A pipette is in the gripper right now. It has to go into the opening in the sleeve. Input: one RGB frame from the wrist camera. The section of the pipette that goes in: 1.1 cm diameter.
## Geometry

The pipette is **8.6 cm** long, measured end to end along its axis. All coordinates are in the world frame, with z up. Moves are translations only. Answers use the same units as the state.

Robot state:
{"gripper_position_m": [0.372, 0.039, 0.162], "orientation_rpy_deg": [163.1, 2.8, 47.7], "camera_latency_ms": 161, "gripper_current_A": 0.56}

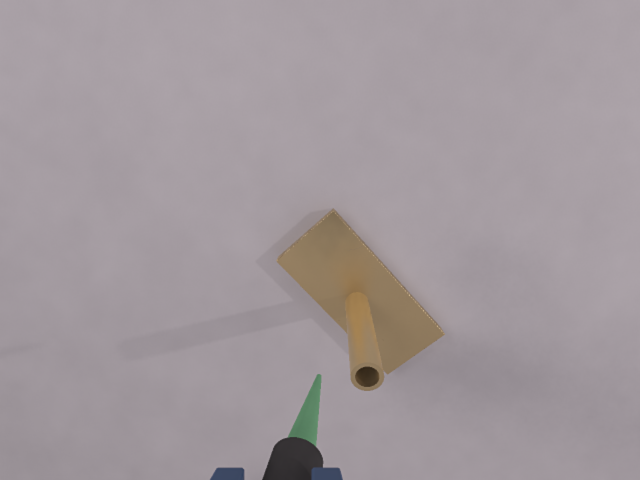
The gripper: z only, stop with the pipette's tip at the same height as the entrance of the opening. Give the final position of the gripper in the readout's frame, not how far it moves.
[0.372, 0.039, 0.146]
